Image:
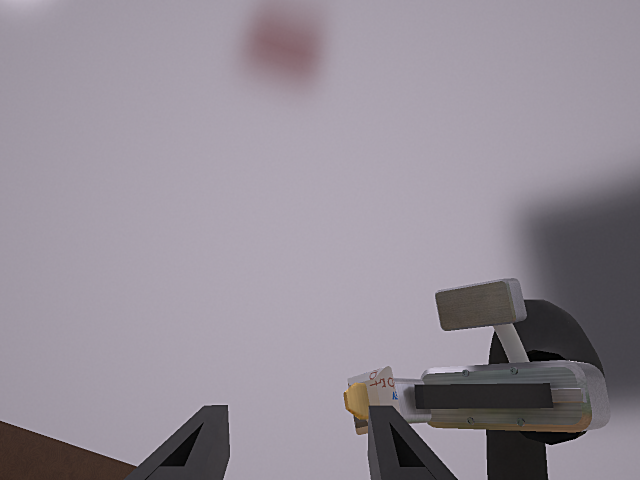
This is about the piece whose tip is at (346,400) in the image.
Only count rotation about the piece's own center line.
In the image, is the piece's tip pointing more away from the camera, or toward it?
toward
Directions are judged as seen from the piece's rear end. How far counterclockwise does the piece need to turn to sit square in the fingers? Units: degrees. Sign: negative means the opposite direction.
11
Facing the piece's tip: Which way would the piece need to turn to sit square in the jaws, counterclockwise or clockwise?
clockwise
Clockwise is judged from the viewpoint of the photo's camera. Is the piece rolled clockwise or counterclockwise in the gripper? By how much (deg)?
counterclockwise, 11 degrees
